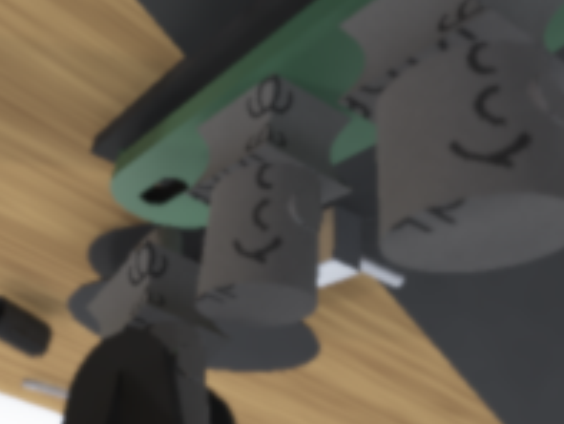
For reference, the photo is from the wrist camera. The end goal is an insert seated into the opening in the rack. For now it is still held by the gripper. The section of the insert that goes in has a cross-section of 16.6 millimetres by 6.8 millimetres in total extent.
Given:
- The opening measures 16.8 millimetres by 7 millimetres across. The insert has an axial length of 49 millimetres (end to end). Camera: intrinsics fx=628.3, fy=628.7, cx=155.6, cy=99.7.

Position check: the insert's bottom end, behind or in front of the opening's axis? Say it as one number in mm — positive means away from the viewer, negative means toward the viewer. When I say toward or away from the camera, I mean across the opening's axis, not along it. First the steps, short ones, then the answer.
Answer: Tip at (154, 247), opening at (163, 191)
Gap along the axis ≈ 14.9 mm
Pushed straight in, it lands at (165, 189)
Its miss has a component of 2.6 px toward the viewer
Scale that way ≈ 2.01 px/mm
Offset = 2.6 / 2.01 = 1.3 mm
Answer: -1.3
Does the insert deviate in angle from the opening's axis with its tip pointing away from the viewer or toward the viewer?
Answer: away
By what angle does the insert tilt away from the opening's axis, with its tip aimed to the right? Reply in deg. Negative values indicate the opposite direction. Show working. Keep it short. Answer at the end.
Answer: Tip at (154, 247)
20 mm back along its center line: (153, 322)
If it were straight, that would be at (136, 336)
The difference has a component of 14.2 px to the right
At about 4.92 px/mm, that's 14.2 / 4.92 = 2.9 mm
Its rear end leans asin(2.9 / 20) = 8° that way, so its tip points to the left
Answer: -8
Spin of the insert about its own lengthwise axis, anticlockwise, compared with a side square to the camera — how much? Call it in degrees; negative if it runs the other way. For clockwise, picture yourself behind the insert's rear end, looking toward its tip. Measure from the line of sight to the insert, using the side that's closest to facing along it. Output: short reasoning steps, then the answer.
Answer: Across its tip, its midline runs from (142, 241) to (166, 252)
Square to the camera, that would run from (139, 247) to (168, 247)
So it's rolled about 32° clockwise
Answer: -32
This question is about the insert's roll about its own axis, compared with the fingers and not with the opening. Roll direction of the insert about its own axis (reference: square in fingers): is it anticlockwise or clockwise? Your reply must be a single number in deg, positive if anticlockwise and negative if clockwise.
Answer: +24
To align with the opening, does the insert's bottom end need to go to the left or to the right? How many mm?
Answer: left, 0.4 mm
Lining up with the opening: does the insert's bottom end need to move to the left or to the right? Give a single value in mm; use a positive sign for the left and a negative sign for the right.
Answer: +0.4
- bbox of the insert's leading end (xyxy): [129, 224, 179, 268]
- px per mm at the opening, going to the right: 4.1
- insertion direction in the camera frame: [0.18, -0.78, 0.59]
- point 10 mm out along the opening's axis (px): (155, 229)
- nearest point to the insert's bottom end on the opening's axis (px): (151, 248)
